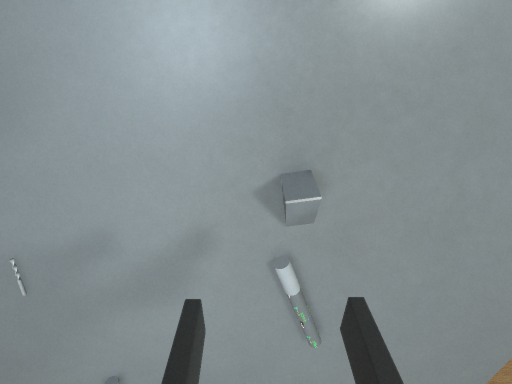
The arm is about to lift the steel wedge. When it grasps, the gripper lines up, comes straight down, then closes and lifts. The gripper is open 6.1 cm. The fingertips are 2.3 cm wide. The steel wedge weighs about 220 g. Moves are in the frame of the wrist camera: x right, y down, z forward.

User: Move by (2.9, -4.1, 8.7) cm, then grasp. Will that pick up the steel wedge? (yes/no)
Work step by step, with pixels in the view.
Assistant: Open fingertips: (264, 209) and (347, 208)
Their height above the table: 3.2 cm
Way in: clear.
The fingers overlap it by 0.8 cm from their tips.
Width at the pads: 2.5 cm
Once gripped, the pads press on it about 5° from head-on.
Weight: about 220 g
Center of mass: (299, 200), 1.1 cm horizontally from the middle of where it's gripped
The pads can hold that.
Answer: yes

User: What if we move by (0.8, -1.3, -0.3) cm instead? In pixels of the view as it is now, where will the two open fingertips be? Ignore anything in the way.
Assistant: (220, 287) and (364, 285)

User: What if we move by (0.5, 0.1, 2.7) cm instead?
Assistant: (221, 295) and (336, 293)

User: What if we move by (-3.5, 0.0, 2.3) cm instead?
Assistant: (143, 296) and (262, 295)

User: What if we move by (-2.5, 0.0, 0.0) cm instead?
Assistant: (146, 316) and (286, 314)

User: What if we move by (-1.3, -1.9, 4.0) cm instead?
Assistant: (194, 252) and (300, 251)
